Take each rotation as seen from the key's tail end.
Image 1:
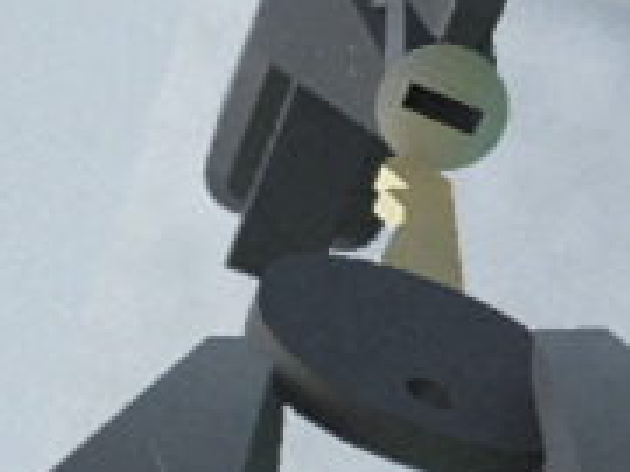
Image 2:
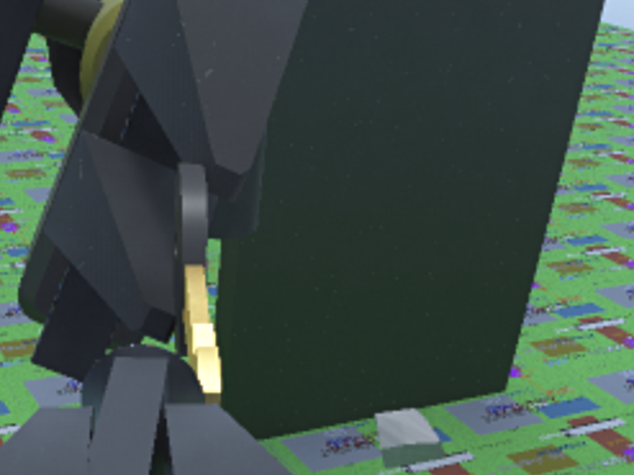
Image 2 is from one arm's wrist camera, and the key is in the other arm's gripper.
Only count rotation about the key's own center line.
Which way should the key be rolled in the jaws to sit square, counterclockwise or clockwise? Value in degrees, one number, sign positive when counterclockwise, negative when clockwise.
+23
